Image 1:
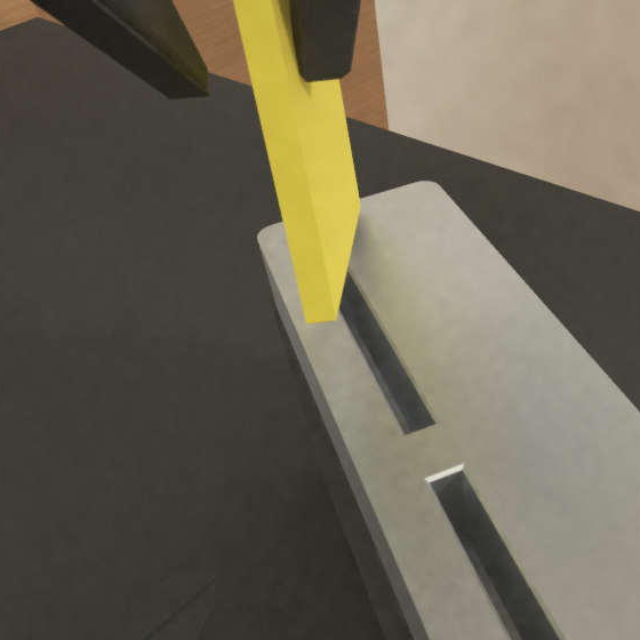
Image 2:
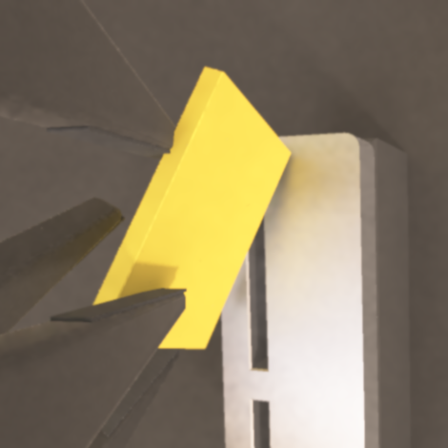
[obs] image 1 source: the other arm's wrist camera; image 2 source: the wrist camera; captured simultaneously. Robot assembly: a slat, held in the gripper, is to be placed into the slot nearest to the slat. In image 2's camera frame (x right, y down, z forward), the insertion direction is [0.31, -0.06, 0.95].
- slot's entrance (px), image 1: (358, 315)
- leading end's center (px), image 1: (339, 254)
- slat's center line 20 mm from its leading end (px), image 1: (314, 126)
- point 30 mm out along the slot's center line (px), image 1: (328, 143)
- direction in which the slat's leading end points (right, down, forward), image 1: [0.15, 0.88, 0.45]
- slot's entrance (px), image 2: (256, 270)
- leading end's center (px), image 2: (242, 245)
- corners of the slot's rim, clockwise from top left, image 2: (245, 169), (261, 168), (267, 370), (250, 368)
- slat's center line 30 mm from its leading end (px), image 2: (179, 214)
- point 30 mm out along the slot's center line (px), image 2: (192, 290)
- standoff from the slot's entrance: 7.6 mm
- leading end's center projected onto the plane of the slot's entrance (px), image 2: (255, 243)
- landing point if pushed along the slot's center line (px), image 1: (346, 291)

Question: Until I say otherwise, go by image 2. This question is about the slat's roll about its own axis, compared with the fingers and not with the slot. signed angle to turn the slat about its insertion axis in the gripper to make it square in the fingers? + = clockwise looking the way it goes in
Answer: -21°

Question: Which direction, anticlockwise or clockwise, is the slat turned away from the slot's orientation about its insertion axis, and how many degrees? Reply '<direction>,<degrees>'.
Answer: clockwise,20

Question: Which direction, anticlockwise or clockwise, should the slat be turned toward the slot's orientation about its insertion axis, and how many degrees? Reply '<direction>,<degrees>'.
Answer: anticlockwise,20

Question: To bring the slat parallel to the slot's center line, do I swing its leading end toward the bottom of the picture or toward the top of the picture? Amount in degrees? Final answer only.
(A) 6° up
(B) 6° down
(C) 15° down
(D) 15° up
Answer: D

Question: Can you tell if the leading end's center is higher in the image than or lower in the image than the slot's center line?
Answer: higher

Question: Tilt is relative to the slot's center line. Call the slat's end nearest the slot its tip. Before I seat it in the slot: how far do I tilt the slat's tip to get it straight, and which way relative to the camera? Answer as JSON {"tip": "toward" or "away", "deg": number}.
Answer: {"tip": "toward", "deg": 7}

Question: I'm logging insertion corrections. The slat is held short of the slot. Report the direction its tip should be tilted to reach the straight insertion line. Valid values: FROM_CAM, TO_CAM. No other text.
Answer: TO_CAM

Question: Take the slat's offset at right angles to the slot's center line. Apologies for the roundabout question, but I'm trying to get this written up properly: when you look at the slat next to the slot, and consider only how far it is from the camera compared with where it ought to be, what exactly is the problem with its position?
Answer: It's too close to the camera

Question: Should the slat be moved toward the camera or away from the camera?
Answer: away from the camera

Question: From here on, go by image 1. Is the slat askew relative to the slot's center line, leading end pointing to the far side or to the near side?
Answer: near side
